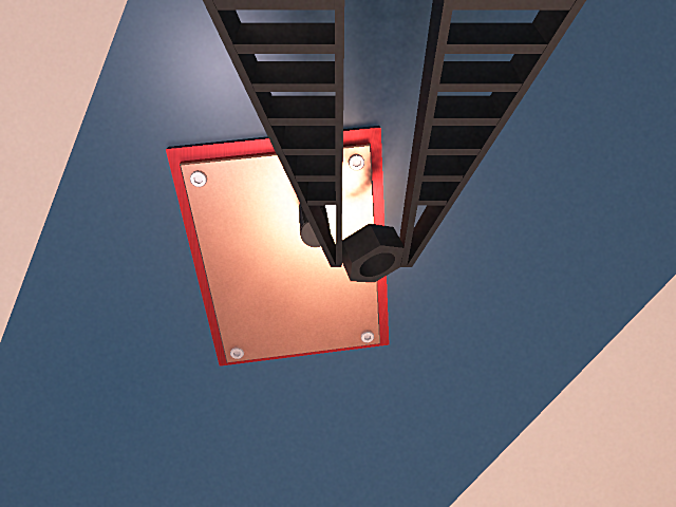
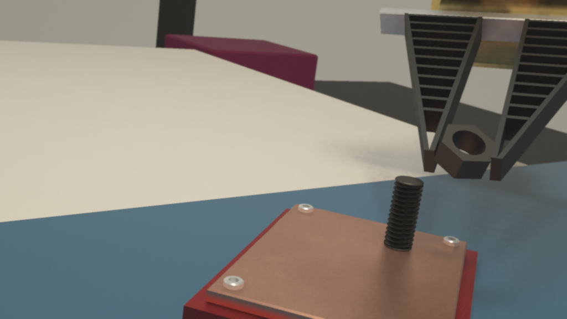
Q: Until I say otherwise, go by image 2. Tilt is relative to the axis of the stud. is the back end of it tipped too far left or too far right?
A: right
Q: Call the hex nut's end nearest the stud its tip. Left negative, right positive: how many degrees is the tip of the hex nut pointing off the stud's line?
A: -11°
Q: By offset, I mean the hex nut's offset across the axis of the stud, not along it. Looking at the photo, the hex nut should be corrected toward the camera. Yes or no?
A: No
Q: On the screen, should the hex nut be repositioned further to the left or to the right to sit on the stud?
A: It should be repositioned further to the left.
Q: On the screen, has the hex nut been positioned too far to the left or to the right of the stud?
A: It has been positioned too far to the right.
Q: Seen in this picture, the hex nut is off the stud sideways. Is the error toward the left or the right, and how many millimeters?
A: Toward the right, 14.5 mm
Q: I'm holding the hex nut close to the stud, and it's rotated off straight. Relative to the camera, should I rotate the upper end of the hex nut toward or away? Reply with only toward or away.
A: away
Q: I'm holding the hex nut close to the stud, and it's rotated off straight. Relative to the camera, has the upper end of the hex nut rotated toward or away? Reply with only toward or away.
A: toward
